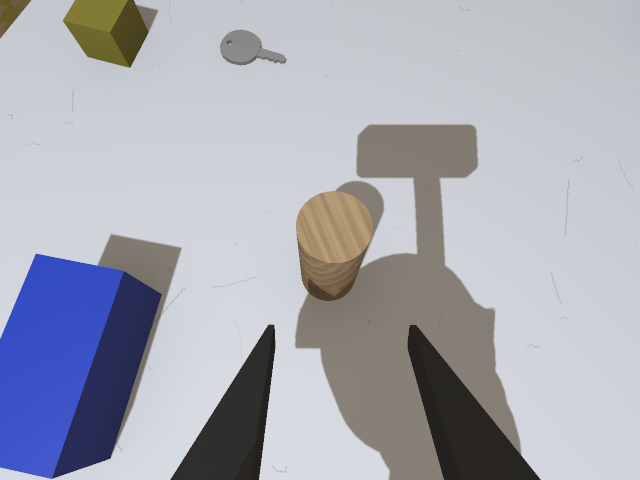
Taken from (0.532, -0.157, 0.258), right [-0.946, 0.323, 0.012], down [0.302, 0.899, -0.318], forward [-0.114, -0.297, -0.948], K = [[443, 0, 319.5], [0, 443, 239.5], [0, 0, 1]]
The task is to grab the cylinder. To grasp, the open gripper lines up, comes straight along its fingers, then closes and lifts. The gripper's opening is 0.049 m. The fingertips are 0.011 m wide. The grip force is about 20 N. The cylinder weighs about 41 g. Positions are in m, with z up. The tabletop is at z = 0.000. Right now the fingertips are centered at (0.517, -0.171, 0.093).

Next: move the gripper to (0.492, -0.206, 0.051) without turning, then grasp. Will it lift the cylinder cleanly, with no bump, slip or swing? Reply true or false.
false

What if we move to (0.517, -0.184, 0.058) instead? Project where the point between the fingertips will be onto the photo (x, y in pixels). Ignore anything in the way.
(328, 317)

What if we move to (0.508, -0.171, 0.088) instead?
(362, 328)

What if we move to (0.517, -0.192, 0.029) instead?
(321, 311)

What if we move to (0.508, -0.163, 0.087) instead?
(370, 350)

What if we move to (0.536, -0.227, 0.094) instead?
(249, 215)

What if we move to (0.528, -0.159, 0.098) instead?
(322, 377)

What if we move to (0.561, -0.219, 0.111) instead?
(180, 238)

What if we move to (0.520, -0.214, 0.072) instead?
(298, 249)
